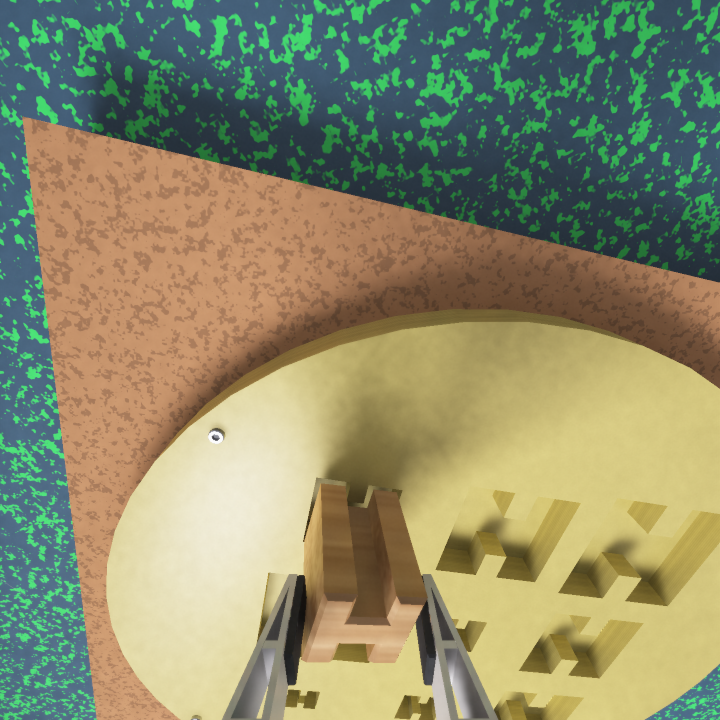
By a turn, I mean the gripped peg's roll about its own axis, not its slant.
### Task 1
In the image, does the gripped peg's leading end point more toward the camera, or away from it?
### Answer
Away
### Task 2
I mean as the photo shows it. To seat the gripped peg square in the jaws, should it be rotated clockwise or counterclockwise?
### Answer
Counterclockwise
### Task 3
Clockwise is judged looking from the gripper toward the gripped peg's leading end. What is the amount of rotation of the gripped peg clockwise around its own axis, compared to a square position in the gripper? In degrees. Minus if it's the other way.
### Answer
15
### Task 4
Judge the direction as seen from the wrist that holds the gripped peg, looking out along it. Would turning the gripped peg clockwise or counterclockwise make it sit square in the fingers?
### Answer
Counterclockwise
